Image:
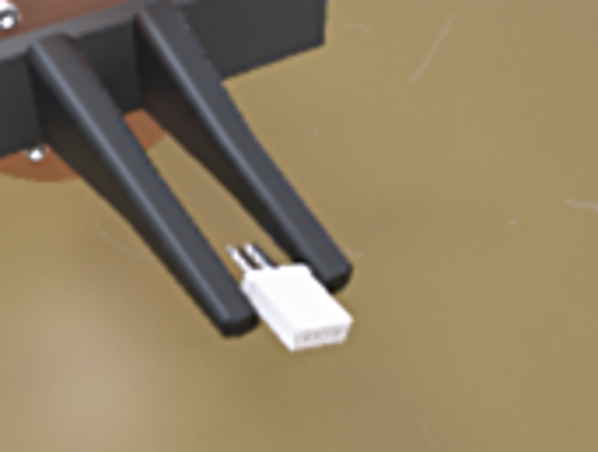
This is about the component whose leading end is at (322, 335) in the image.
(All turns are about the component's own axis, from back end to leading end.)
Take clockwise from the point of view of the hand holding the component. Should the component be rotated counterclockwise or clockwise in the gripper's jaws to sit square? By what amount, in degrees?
19 degrees clockwise
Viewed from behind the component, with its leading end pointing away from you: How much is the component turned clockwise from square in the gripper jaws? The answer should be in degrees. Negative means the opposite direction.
-19
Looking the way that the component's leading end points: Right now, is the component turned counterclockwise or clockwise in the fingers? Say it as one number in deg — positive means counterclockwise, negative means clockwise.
19
